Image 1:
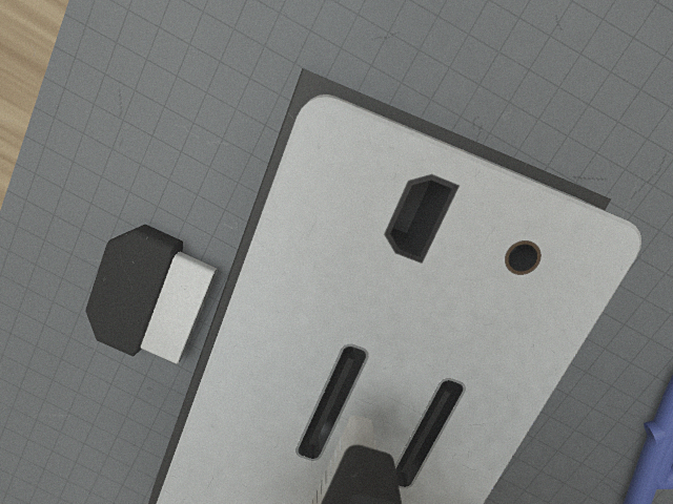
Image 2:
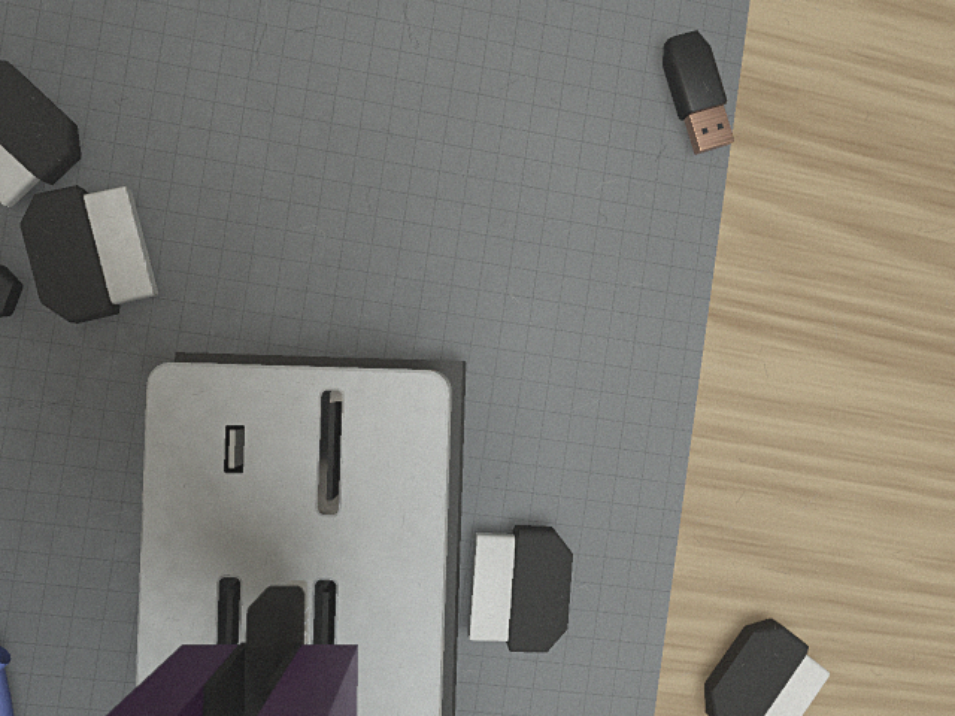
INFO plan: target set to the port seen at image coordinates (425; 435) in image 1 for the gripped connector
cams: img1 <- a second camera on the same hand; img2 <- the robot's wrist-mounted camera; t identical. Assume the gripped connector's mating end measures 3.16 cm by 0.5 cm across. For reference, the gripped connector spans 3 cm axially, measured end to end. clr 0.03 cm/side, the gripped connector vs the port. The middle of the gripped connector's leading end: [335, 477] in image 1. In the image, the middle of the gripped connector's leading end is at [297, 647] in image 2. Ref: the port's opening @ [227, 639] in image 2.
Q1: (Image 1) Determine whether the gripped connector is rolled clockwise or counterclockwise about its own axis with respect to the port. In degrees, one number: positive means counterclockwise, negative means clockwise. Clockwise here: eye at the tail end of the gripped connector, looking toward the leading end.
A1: 1.3
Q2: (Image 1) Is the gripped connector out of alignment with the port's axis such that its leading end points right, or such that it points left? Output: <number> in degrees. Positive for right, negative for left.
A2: -0.2
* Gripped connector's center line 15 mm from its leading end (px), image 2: [280, 675]
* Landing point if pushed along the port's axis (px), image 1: [334, 425]
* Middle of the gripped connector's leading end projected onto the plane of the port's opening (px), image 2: [313, 622]
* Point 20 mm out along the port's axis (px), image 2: [197, 672]
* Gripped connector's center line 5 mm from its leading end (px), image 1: [335, 495]
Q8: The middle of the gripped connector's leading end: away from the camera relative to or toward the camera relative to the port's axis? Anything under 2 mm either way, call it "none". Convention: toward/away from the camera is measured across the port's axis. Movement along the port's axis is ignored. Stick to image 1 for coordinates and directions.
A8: Toward
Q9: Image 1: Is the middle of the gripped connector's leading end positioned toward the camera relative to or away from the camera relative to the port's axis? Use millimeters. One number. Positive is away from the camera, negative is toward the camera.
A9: -6.8
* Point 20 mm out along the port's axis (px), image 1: [444, 500]
